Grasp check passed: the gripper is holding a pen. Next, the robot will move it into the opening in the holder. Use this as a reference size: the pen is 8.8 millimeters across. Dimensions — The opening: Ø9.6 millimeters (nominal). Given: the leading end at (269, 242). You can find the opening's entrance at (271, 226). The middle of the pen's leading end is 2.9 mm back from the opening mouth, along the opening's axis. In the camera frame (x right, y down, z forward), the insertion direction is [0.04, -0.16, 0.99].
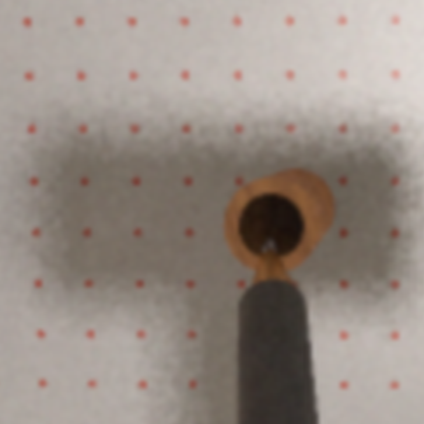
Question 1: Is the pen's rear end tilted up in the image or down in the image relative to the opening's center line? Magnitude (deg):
Down, 19 deg
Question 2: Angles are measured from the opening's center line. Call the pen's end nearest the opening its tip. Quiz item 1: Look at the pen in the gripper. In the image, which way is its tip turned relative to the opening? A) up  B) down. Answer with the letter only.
A
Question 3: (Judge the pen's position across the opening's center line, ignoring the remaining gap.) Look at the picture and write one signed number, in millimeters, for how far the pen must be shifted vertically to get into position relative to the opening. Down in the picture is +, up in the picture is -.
-2 mm
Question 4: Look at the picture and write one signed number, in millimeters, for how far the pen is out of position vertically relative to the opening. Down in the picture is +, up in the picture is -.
+2 mm
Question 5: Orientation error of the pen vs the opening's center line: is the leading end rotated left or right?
Left
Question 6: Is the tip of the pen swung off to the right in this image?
No.
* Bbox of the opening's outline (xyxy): [237, 192, 304, 259]
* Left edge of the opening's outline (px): (237, 226)
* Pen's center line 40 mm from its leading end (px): (276, 387)
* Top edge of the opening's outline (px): (270, 192)
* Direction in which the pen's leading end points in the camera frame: [-0.08, -0.47, 0.88]
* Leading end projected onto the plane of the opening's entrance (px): (271, 240)
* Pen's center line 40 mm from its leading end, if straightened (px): (230, 276)
